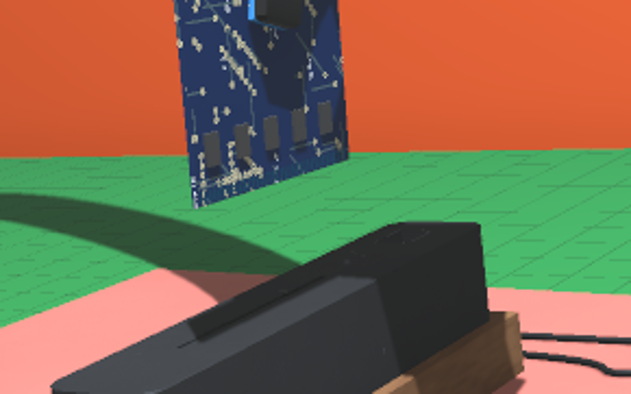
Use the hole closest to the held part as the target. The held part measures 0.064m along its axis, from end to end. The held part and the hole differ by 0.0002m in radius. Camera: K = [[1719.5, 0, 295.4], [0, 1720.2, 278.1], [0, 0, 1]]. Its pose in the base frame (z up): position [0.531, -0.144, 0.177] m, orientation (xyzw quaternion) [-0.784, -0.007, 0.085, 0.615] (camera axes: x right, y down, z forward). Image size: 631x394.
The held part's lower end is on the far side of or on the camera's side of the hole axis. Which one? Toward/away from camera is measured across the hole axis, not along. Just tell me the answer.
camera's side

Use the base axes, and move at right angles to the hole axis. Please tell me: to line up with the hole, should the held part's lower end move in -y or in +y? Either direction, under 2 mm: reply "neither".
+y

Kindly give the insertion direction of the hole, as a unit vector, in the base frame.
[0.00, 0.00, -1.00]

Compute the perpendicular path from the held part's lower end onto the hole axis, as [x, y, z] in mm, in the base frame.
[-12.6, 10.3, 0.0]

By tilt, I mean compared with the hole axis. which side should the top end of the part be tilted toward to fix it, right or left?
left

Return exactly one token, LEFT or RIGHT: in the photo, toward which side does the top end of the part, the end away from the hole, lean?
RIGHT

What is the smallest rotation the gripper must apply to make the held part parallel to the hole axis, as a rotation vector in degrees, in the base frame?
[1, -3, 0]
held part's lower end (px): (276, 182)
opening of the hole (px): (255, 309)
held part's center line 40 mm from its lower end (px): (264, 39)
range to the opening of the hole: 50.3 cm
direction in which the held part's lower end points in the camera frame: [0.08, 0.97, 0.22]
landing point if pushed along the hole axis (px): (293, 314)
